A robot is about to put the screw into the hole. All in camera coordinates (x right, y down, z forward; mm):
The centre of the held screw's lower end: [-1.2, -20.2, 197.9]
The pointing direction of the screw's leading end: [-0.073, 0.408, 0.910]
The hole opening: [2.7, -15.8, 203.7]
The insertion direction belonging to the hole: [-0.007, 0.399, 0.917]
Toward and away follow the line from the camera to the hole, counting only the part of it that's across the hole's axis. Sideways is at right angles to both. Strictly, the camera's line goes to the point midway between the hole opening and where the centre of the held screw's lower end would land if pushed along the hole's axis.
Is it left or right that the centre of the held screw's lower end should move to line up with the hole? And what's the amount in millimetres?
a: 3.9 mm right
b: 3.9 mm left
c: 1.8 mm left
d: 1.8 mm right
a

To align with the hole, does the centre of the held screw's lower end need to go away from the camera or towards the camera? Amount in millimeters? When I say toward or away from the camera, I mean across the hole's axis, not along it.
1.7 mm towards

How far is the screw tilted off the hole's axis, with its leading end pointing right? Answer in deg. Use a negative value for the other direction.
-4

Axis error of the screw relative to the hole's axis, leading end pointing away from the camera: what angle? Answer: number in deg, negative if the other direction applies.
-1
